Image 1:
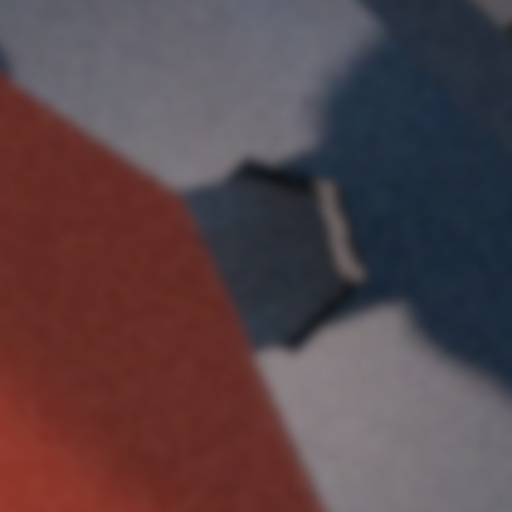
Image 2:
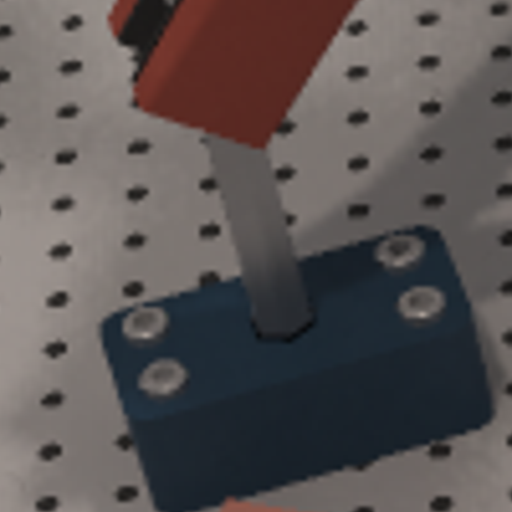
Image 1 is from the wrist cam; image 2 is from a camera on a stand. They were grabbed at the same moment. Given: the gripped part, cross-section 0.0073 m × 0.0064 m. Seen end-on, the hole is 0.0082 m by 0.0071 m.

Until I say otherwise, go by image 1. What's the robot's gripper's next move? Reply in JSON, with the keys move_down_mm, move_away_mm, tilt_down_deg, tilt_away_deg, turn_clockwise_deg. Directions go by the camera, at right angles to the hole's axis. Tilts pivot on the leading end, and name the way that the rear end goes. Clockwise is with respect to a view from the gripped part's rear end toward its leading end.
{"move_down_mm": -0.1, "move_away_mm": -0.2, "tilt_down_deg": 0, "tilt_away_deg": 0, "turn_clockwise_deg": 0}
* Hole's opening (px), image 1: (270, 255)
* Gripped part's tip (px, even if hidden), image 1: (265, 259)
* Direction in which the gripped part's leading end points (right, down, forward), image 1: [0.52, -0.15, 0.84]
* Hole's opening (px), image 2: (283, 319)
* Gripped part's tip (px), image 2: (283, 319)
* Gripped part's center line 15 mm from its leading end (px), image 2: (256, 220)
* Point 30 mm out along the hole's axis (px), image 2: (228, 116)
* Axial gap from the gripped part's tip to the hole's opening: 0.2 mm
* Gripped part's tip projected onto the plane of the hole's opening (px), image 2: (283, 320)
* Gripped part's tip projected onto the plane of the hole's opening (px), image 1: (266, 259)
